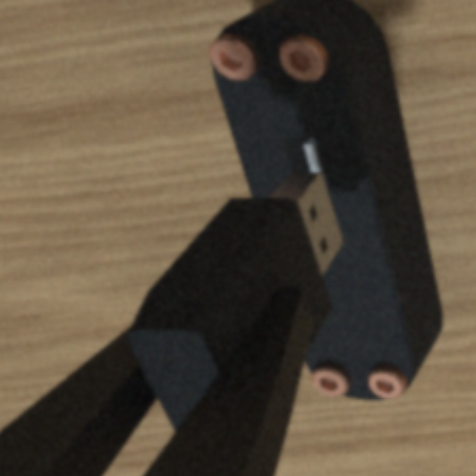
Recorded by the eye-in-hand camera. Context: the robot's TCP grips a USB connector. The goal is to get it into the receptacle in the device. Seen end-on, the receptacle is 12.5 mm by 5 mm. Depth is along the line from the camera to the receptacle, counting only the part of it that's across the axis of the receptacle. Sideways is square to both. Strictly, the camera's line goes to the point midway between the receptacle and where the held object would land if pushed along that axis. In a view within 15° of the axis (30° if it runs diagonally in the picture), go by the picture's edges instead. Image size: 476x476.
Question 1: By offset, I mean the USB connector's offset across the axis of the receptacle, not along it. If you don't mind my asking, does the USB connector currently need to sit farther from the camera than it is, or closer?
farther
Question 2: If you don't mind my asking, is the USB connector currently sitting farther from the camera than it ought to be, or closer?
closer
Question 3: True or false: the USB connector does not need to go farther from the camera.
False
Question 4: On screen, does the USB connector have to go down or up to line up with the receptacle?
Up
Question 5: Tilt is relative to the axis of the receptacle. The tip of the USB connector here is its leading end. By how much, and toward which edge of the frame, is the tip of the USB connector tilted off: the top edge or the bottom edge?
5° toward the top edge
